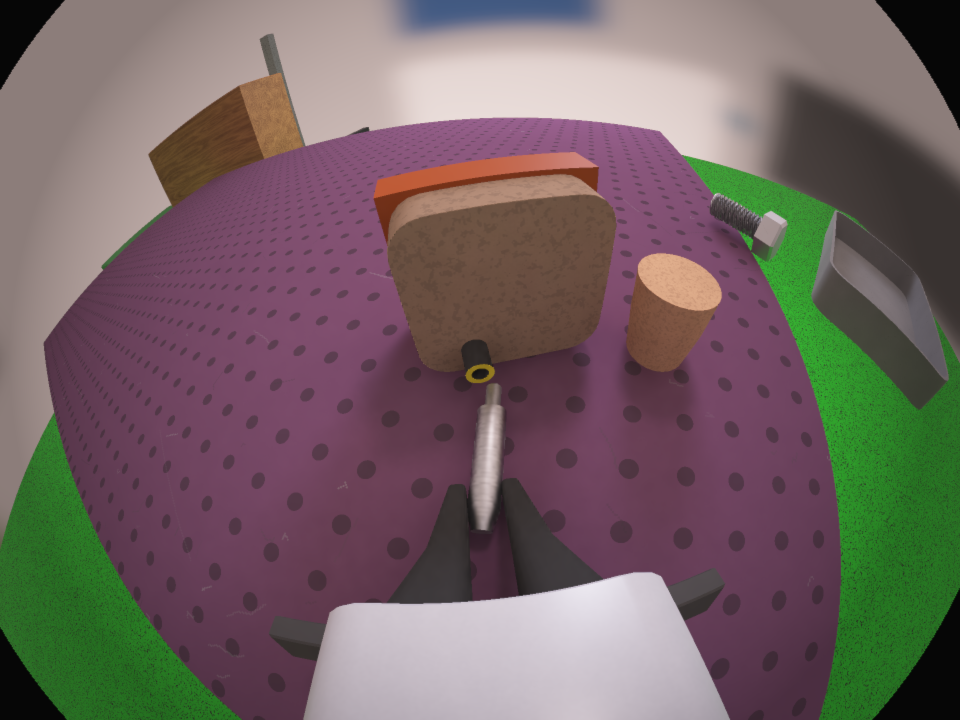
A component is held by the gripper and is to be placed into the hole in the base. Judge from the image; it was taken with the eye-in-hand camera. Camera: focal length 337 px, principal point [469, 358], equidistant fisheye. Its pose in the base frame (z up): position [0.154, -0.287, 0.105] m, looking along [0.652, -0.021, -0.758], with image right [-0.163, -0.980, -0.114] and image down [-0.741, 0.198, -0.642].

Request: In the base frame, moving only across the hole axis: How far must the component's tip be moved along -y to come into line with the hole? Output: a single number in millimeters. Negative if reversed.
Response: -4.3

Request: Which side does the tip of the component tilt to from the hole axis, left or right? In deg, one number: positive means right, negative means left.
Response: 15

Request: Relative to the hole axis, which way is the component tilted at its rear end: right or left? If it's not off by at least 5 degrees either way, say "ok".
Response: Left

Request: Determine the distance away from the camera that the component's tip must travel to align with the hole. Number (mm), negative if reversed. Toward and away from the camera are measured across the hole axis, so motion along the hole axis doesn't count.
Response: -8.1

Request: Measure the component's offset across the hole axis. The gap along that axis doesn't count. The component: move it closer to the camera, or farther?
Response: Closer

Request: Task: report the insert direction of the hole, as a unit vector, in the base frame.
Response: [1.00, 0.00, 0.00]

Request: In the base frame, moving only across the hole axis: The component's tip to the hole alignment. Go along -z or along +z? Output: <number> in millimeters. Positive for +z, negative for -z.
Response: 7.8

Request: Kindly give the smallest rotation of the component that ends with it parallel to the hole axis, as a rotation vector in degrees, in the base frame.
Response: [0, -1, 15]

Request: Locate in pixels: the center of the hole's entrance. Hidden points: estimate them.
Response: [480, 373]

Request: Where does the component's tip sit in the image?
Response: [494, 386]

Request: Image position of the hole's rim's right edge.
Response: [488, 371]

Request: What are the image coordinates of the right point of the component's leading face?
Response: [499, 385]

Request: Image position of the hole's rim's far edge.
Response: [481, 379]

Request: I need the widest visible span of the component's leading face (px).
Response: 11

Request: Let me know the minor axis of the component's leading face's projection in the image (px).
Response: 6

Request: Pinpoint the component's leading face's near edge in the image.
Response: [493, 382]

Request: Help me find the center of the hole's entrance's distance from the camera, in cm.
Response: 11.6 cm

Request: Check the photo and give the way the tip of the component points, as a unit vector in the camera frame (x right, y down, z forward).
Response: [0.10, -0.76, 0.65]

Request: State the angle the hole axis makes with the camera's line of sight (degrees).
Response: 52

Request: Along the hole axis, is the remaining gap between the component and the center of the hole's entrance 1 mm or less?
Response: Yes

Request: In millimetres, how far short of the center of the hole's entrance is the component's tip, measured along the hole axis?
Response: 0.7 mm

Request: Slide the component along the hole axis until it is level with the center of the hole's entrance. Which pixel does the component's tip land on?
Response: [493, 384]
